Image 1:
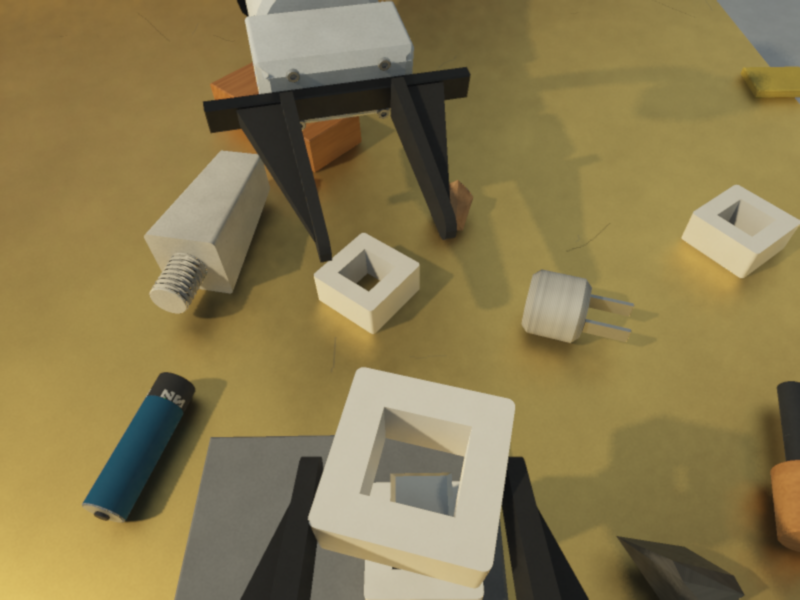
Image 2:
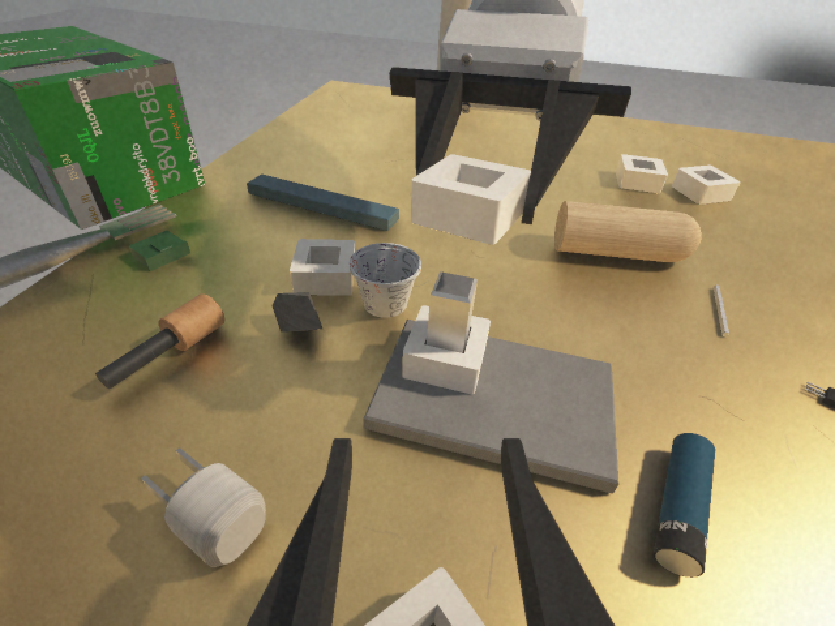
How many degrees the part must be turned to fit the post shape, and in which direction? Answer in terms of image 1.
14° counterclockwise
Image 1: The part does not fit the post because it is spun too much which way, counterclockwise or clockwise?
clockwise
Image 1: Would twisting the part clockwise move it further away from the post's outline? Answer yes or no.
Yes
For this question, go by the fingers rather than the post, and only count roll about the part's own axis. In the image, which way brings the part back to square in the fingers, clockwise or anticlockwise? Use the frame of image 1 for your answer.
anticlockwise
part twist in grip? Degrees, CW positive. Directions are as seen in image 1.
+14°
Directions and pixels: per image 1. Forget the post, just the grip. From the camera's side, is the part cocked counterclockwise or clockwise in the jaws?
clockwise
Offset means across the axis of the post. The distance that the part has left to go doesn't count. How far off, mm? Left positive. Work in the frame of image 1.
1 mm
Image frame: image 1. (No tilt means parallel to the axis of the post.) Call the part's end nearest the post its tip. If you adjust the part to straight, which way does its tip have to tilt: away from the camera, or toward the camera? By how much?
Toward the camera, 4 degrees
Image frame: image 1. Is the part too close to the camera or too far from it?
Too close
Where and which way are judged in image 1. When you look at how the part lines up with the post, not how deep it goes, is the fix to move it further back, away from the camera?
Yes
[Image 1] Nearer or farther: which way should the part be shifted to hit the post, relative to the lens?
Farther
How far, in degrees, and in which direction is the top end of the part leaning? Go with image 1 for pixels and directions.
2° to the right
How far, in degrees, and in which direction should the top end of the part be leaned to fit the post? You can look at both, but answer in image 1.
2° to the left
